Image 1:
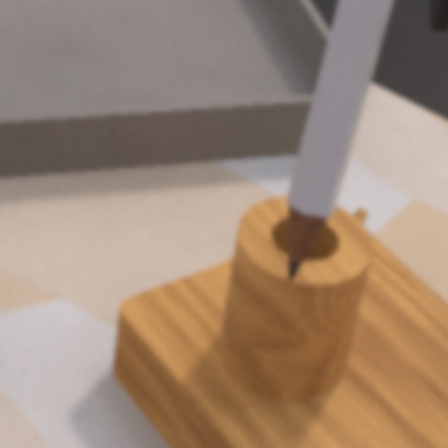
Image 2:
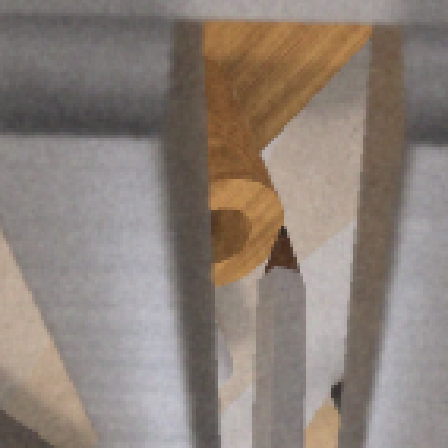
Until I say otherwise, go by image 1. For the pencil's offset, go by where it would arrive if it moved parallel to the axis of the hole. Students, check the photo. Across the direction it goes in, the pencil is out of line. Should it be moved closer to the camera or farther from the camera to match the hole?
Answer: Farther
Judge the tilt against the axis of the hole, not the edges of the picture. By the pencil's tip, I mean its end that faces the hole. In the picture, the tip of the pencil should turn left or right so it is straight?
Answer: right
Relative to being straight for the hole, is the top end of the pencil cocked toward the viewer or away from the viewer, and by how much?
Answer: Away from the viewer, 20°
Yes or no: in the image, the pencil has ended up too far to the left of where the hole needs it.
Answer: Yes
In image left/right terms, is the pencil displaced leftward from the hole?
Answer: Yes
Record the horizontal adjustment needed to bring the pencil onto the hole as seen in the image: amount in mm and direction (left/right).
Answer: 1.2 mm right
